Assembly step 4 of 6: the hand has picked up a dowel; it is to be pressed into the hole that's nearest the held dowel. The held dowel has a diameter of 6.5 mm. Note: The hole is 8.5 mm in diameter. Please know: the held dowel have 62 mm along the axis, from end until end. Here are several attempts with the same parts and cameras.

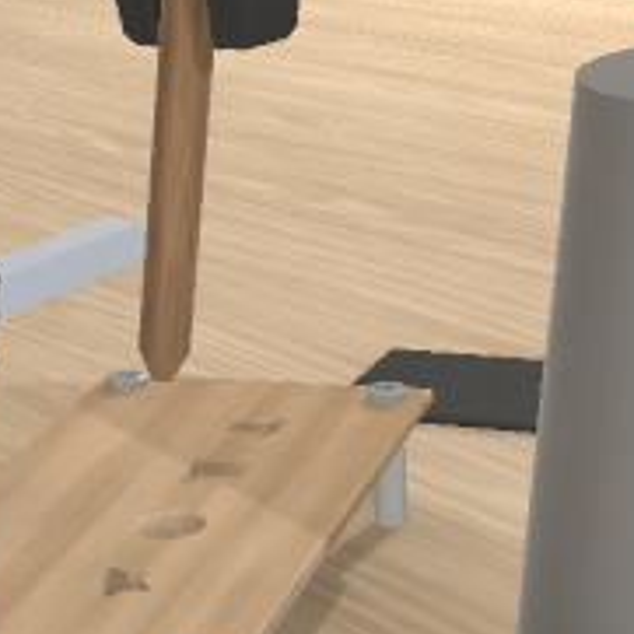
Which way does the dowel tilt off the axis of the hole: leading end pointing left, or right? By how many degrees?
8° left
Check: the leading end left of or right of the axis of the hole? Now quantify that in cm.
0.0 cm
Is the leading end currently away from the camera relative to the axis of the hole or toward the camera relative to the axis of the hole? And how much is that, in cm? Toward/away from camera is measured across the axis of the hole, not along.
0.2 cm toward
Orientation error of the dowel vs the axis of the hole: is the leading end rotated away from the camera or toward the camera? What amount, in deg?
4° away
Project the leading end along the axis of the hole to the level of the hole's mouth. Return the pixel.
[174, 529]
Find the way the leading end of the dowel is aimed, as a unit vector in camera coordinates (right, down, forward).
[-0.07, 0.91, 0.42]

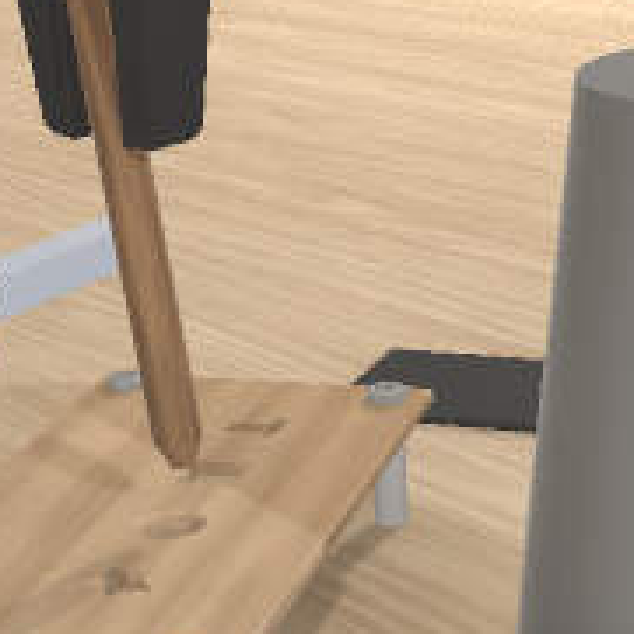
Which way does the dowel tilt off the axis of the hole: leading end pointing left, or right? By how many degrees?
6° right
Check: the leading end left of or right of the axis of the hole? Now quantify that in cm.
0.2 cm right
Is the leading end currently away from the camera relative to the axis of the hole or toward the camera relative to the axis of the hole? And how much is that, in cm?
0.2 cm away
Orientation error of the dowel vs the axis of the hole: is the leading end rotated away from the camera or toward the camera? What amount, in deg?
9° toward
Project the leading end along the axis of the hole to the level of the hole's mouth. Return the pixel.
[187, 517]
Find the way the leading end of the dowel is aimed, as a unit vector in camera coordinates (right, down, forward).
[0.19, 0.96, 0.22]

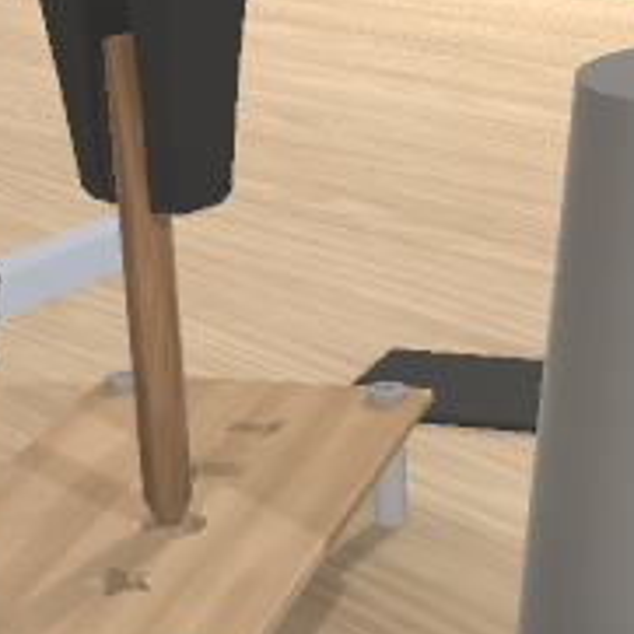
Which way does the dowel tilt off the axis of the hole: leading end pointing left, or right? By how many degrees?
0°
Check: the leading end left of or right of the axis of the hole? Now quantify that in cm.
0.0 cm
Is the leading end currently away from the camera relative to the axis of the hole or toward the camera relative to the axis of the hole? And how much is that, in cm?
0.0 cm
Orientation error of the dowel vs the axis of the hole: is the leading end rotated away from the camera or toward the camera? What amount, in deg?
0°
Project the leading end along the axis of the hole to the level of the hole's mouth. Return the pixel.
[170, 524]
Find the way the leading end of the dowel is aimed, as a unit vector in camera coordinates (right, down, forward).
[0.08, 0.93, 0.36]

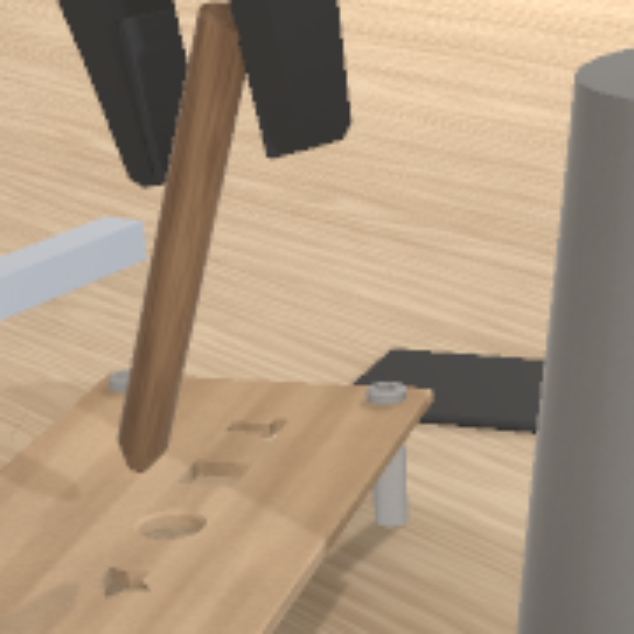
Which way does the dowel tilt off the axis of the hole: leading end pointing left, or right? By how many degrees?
13° left
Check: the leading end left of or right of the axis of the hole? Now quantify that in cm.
0.3 cm left
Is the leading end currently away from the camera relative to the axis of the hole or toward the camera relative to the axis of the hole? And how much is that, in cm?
0.2 cm toward
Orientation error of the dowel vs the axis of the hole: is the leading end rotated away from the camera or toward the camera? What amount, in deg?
17° away
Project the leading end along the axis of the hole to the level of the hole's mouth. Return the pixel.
[143, 534]
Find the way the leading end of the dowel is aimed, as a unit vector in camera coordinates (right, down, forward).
[-0.16, 0.78, 0.60]

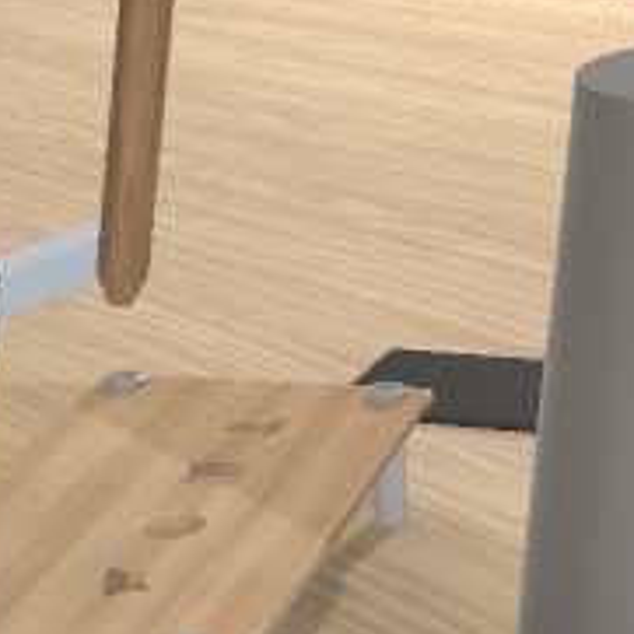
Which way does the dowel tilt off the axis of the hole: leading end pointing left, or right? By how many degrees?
10° left
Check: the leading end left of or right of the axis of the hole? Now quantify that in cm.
0.4 cm left
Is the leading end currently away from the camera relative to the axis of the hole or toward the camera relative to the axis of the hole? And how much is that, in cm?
0.3 cm toward
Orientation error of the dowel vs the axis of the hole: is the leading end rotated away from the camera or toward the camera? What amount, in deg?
4° toward
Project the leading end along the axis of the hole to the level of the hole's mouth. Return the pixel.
[139, 536]
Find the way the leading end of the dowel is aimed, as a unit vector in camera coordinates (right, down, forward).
[-0.09, 0.95, 0.29]
